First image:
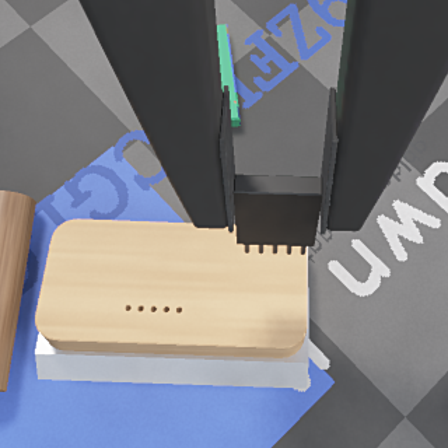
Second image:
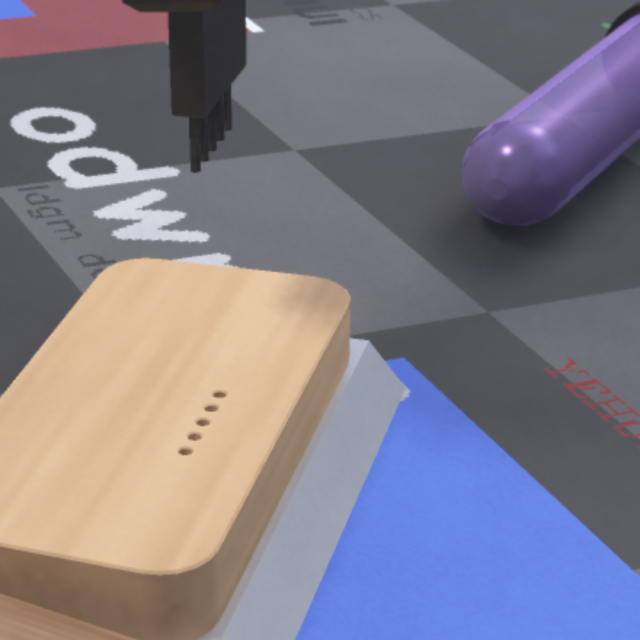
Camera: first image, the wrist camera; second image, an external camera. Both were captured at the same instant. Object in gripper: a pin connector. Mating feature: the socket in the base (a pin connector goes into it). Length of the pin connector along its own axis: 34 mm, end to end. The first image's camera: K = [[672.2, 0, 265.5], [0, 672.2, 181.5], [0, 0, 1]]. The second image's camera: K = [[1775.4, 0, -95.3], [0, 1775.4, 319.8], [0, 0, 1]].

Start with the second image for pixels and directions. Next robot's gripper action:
Move the pin connector 1.9 mm to the left and 33.2 mm toward the viewer. Then slide it straight in.
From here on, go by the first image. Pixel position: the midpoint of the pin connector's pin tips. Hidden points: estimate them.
[274, 251]
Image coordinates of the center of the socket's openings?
[153, 308]
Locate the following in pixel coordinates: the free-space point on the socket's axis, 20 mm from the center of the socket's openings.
[144, 281]
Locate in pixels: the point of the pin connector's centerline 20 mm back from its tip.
[276, 215]
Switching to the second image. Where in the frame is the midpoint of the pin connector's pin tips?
[211, 149]
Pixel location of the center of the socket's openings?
[202, 421]
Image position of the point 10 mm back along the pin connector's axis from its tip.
[209, 79]
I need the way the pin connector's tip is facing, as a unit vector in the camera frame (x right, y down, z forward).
[0.11, 0.87, 0.48]
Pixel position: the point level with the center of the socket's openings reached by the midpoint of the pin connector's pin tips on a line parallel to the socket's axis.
[214, 297]
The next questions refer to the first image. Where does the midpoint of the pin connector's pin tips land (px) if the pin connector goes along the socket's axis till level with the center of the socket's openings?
[271, 284]
